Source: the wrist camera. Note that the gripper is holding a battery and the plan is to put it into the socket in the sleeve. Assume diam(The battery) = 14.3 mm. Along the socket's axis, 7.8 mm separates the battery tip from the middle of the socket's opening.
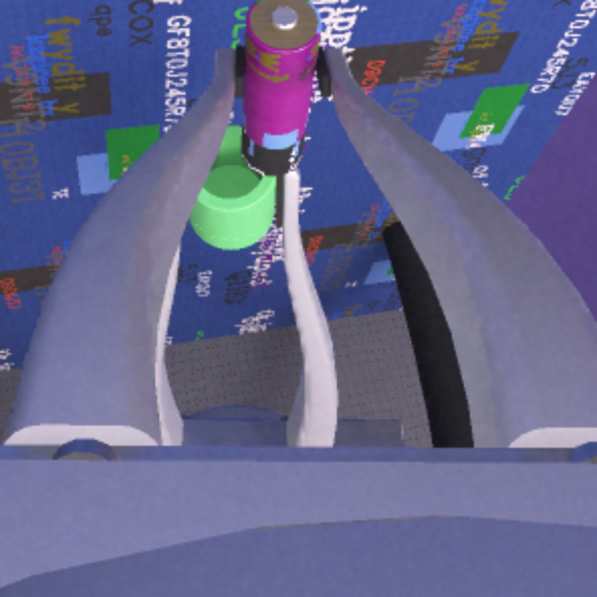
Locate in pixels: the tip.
x=271, y=149
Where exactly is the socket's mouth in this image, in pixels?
x=229, y=166
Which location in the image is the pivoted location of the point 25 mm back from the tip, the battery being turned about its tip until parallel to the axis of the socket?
x=274, y=93
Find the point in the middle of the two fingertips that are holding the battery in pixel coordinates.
x=279, y=55
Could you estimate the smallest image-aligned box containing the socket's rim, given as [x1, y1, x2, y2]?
[195, 135, 264, 198]
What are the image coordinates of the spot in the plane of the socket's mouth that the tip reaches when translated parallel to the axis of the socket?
x=270, y=164
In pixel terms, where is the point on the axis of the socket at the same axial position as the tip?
x=229, y=150
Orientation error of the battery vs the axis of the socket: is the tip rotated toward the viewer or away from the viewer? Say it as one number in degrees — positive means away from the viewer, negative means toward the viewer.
-1.0
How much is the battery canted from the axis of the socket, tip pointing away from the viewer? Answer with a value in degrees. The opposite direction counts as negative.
-1.0
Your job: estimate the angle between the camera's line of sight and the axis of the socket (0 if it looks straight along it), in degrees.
26.3
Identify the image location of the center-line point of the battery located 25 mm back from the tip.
x=277, y=91
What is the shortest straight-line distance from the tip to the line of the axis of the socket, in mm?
10
